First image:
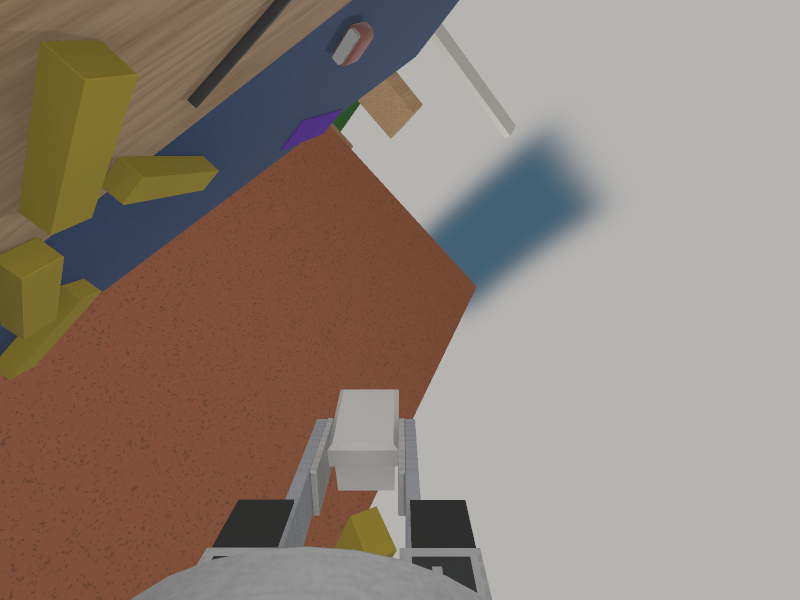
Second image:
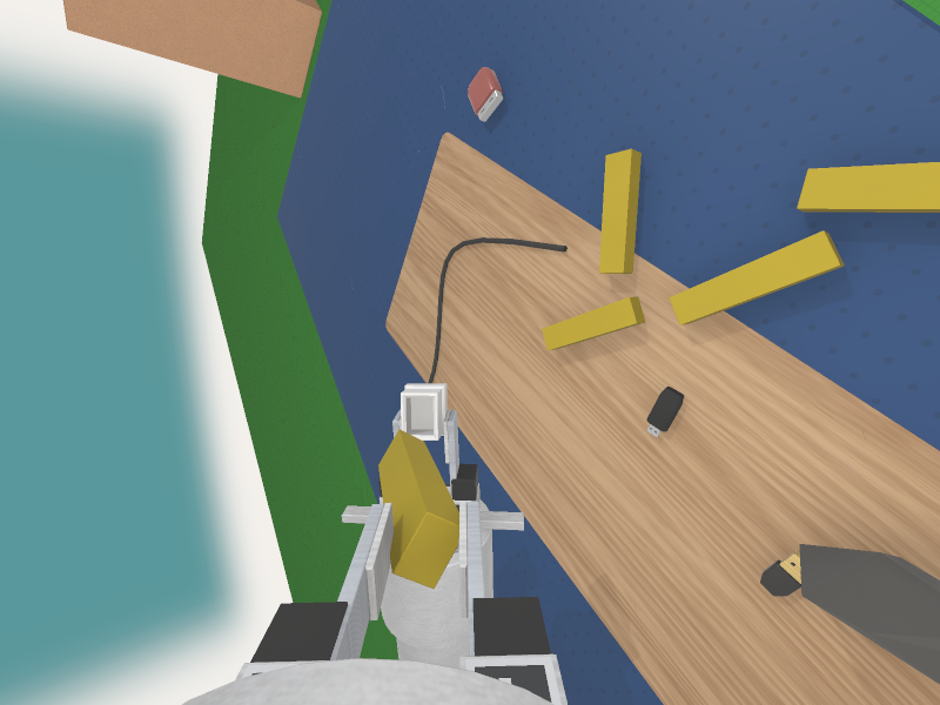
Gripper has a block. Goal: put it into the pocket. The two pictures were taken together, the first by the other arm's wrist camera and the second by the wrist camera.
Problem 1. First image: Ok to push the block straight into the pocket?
No. Swing the block's rear end 21 degrees right, pivoting on its leading end. Twist it 31 degrees counterclockwise, as seen from its rear end. Move the block 8.8 mm away from the camera. Then guide it straight in.
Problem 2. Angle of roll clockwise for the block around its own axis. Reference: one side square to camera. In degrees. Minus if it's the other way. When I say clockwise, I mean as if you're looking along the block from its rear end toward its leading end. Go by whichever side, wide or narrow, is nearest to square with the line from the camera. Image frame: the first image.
-33
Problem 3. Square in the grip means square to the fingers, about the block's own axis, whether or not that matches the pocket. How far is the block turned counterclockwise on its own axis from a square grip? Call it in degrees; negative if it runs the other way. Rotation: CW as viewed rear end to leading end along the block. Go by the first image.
-32
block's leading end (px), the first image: (373, 532)
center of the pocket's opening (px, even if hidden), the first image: (369, 459)
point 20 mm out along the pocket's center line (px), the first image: (371, 493)
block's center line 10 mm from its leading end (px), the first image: (365, 546)
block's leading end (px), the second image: (401, 452)
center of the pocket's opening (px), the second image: (419, 417)
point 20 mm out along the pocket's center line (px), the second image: (409, 427)
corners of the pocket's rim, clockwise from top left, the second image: (405, 397), (432, 398), (433, 436), (405, 435)
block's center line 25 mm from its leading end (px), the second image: (407, 474)
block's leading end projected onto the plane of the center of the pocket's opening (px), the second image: (417, 433)
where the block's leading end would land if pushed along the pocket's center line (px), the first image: (370, 480)
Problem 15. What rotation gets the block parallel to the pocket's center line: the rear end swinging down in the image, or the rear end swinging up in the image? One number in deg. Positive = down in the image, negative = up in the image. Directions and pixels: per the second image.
-1
